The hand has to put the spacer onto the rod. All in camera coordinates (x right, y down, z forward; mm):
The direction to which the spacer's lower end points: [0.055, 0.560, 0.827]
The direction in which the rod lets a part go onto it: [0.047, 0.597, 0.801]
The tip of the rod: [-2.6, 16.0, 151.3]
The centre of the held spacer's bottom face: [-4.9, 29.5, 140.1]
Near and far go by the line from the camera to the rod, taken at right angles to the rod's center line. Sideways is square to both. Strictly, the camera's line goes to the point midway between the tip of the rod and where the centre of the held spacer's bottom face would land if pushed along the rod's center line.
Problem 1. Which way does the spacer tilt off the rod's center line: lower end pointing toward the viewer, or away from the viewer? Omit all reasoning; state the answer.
away

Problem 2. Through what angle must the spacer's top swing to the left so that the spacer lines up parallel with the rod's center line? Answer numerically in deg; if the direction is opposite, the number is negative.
-0.9

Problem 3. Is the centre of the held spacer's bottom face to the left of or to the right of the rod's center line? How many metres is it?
left, 0.005 m

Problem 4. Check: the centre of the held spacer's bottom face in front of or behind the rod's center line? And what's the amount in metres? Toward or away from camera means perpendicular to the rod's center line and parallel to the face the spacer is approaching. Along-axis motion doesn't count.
in front, 0.017 m
